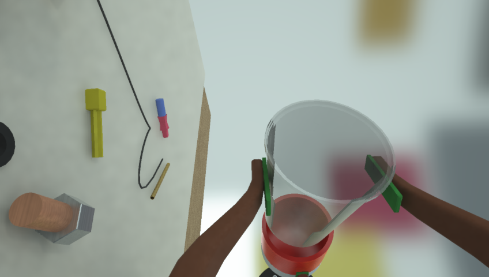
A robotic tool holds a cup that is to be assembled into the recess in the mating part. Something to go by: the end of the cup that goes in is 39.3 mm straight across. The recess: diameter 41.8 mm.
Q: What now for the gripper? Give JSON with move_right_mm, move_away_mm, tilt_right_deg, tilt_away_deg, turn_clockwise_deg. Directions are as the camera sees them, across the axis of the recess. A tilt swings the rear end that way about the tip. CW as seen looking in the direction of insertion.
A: {"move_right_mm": 1.6, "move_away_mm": 3.2, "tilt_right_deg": -5, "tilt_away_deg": -2, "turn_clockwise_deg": 0}
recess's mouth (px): [297, 225]
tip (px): [297, 214]
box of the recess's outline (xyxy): [265, 197, 329, 257]
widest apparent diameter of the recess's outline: 65 px
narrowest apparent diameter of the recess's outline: 58 px
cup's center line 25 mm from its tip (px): [306, 194]
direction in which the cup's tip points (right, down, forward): [-0.08, 0.63, 0.77]
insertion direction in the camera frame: [0.02, 0.63, 0.78]
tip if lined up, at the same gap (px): [301, 210]
